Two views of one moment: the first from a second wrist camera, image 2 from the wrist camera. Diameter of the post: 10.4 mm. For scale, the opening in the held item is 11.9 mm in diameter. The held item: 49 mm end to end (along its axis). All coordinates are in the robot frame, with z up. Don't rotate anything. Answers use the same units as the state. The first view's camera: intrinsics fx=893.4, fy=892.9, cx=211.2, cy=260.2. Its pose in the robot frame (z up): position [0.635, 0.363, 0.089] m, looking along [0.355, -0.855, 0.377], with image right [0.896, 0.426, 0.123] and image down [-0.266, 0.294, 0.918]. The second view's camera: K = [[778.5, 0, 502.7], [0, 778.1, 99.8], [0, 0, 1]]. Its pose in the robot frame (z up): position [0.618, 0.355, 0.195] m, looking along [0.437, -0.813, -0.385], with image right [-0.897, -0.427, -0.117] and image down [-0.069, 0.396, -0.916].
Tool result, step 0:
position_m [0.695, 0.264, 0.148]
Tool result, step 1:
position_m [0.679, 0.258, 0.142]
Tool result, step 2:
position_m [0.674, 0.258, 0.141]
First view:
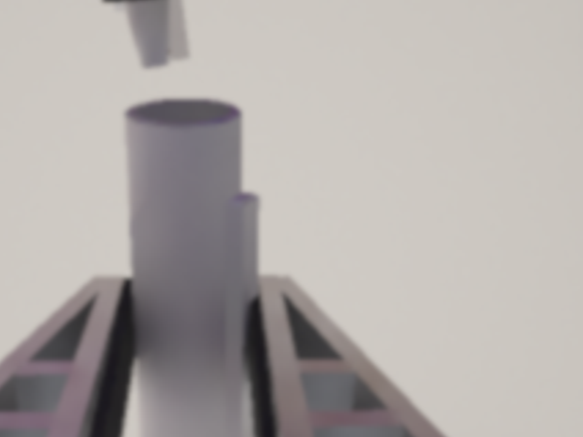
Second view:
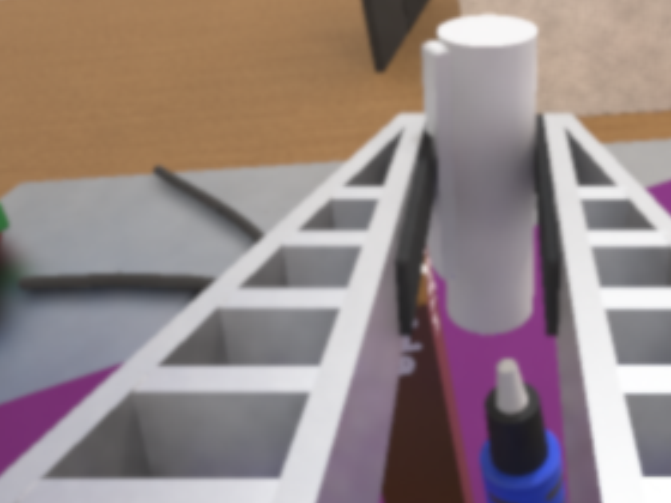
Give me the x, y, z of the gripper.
[0.674, 0.258, 0.141]

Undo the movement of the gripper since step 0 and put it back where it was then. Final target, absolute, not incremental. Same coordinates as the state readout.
[0.695, 0.264, 0.148]

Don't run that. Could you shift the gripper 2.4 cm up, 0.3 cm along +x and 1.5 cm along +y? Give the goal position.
[0.677, 0.273, 0.165]
